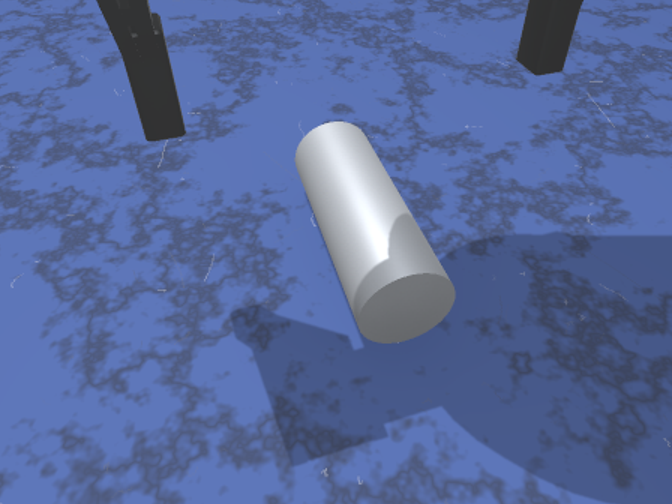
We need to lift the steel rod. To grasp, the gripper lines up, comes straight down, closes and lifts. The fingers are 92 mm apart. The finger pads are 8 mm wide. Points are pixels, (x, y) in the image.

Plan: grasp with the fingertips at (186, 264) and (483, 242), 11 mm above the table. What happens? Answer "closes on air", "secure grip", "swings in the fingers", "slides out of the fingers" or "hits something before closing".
secure grip
